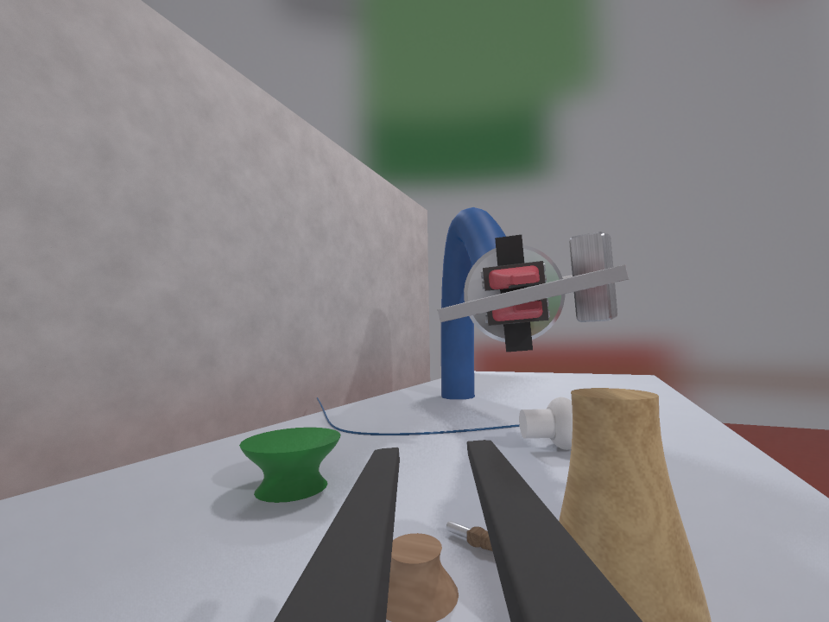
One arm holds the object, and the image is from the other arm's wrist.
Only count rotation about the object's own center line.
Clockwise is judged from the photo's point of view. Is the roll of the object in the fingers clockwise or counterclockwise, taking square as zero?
Counterclockwise
